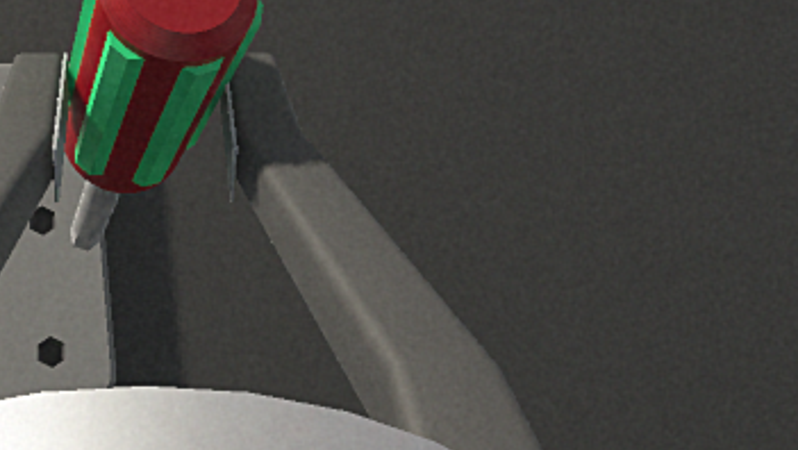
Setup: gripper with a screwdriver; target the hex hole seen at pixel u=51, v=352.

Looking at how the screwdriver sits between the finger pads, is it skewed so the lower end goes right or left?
Left
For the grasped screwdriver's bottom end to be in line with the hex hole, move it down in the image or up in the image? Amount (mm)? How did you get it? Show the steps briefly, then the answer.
Lower end at (84, 236), hex hole at (51, 352)
Gap along the axis ≈ 42.6 mm
Pushed straight in, it lands at (67, 269)
Its miss has a component of 83.2 px up in the image
Scale that way ≈ 3.65 px/mm
Offset = 83.2 / 3.65 = 22.8 mm
Final answer: Down, 22.8 mm
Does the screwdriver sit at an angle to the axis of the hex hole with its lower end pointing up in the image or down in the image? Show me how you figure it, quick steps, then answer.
Lower end at (84, 236)
50 mm back along its center line: (111, 166)
If it were straight, that would be at (112, 183)
The difference has a component of 17.0 px up in the image
At about 4.75 px/mm, that's 17.0 / 4.75 = 3.6 mm
Its top leans asin(3.6 / 50) = 4° that way, so its lower end points down in the image
Final answer: Down
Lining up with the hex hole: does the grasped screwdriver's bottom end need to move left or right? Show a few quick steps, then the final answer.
Lower end at (84, 236), hex hole at (51, 352)
Gap along the axis ≈ 42.6 mm
Pushed straight in, it lands at (67, 269)
Its miss has a component of 14.2 px right
Scale that way ≈ 3.63 px/mm
Offset = 14.2 / 3.63 = 3.9 mm
Final answer: Left
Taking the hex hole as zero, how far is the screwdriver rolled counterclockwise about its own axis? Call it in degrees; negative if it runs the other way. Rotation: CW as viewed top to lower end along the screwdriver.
+6
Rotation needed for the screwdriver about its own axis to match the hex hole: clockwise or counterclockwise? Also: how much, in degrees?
Clockwise, 6°
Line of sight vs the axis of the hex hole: 8°
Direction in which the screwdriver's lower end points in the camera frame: [-0.16, 0.39, 0.91]
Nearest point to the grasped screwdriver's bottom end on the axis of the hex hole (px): (66, 330)
